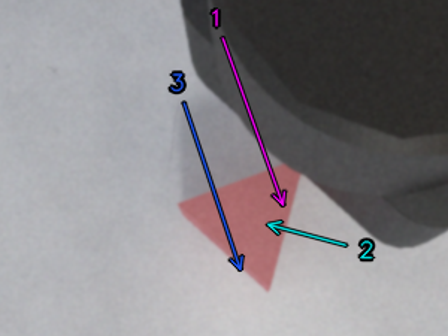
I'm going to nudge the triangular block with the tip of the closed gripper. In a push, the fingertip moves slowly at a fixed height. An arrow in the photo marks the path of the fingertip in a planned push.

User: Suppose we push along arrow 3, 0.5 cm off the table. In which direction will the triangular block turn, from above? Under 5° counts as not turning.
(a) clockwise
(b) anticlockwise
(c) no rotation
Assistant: b
